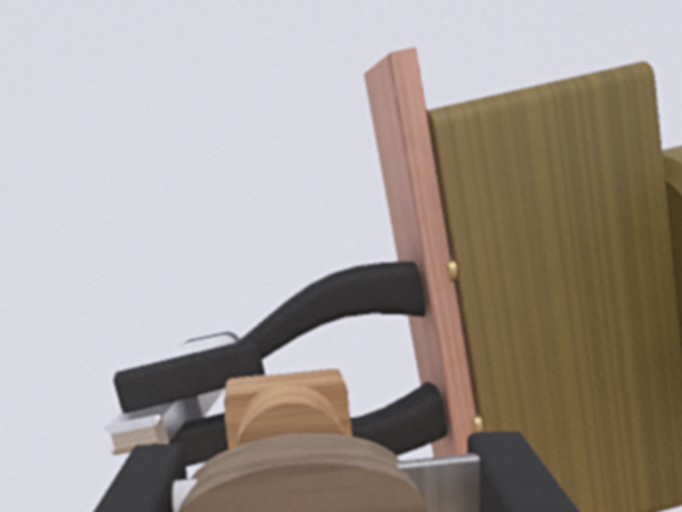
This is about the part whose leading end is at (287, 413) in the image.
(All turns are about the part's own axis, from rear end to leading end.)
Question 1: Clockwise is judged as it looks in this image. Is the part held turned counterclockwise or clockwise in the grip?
Counterclockwise

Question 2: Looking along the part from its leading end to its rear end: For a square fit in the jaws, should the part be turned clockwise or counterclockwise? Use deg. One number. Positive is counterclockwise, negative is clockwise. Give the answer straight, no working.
3
